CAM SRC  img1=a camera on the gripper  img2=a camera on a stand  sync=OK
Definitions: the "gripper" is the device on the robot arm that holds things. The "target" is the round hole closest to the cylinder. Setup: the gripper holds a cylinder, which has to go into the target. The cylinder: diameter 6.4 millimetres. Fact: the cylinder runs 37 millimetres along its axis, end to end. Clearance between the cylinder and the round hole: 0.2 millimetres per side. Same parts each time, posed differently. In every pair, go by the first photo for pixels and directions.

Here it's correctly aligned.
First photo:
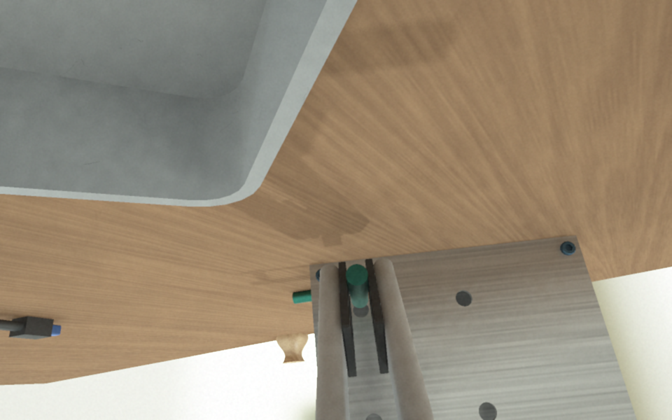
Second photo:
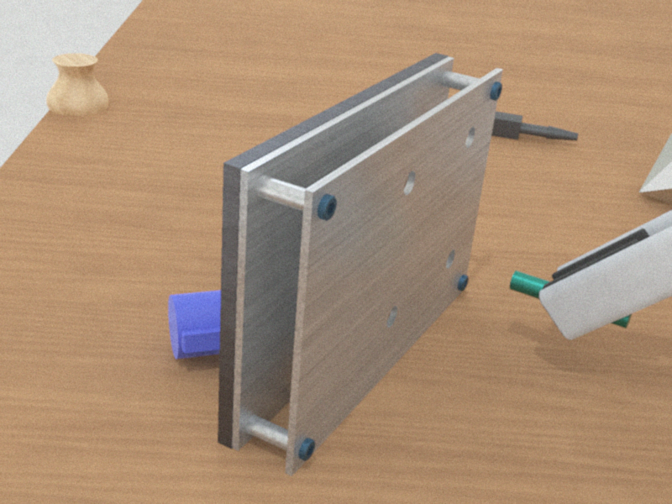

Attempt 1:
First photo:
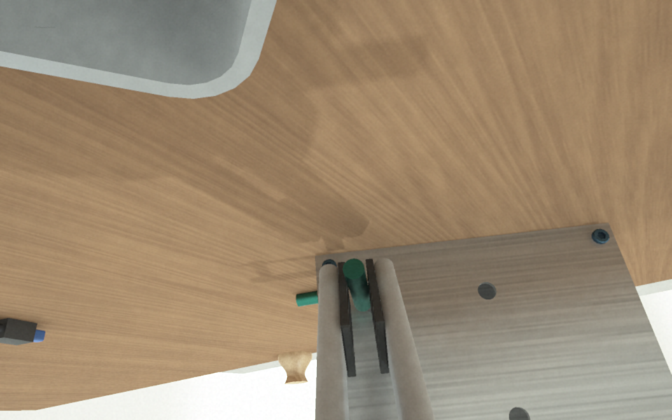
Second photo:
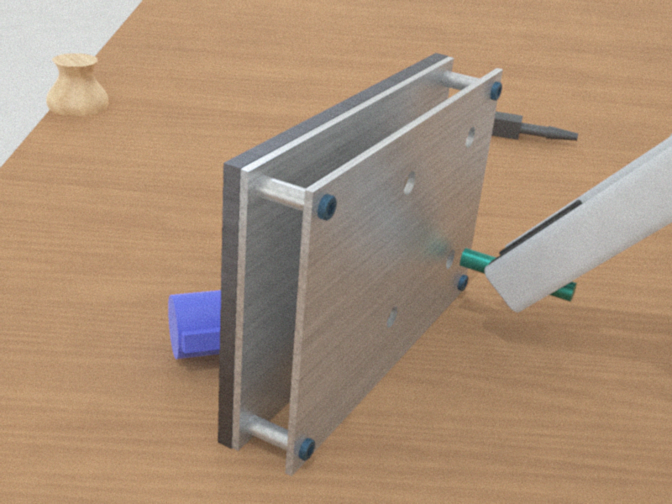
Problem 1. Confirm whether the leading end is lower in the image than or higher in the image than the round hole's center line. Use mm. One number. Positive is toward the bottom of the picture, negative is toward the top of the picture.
+1
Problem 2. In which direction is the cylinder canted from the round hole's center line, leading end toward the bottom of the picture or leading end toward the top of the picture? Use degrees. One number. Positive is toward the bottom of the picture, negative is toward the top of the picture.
+1
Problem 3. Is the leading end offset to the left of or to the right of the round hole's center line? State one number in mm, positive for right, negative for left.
-3
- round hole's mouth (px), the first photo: (372, 303)
